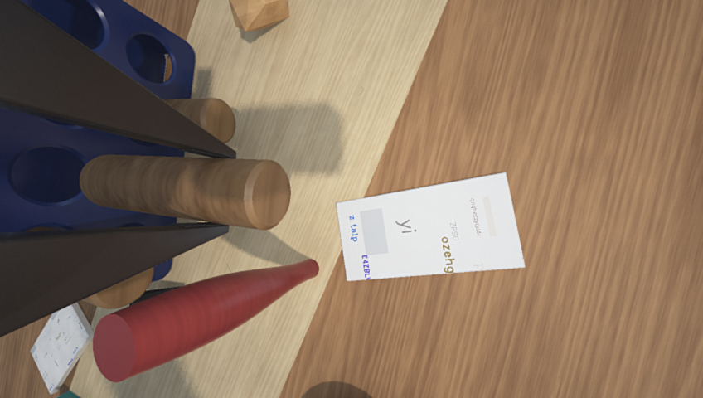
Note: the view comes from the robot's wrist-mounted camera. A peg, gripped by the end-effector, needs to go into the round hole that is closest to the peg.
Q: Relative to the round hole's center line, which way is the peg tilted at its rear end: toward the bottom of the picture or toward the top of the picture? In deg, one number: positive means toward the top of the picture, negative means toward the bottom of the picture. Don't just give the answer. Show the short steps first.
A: Tip at [110, 181]
50 mm back along its center line: [173, 186]
If it were straight, that would be at [175, 189]
The difference has a component of 2.4 px toward the top of the picture
At about 2.05 px/mm, that's 2.4 / 2.05 = 1.2 mm
Its rear end leans asin(1.2 / 50) = 1° that way, so its tip points toward the bottom of the picture
So: 1

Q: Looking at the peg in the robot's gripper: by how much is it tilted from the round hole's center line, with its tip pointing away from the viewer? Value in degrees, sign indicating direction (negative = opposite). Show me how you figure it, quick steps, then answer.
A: If it were straight, the peg would be seen about 29° from end-on
It's seen about 27° from end-on
Its rear end leans 29 - 27 = 2° toward the viewer, so its tip points away from the viewer
So: 2

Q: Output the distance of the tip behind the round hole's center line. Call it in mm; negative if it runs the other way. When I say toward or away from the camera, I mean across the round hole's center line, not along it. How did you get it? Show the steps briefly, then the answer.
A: Tip at [110, 181], round hole at [54, 175]
Gap along the axis ≈ 40.7 mm
Pushed straight in, it lands at [68, 175]
Its miss has a component of 13.4 px away from the viewer
Scale that way ≈ 2.25 px/mm
Offset = 13.4 / 2.25 = 6.0 mm
So: 6.0

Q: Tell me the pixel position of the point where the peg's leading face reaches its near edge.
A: [82, 177]

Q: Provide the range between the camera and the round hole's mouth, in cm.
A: 23.6 cm

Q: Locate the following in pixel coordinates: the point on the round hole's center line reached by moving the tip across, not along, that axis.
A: [97, 180]
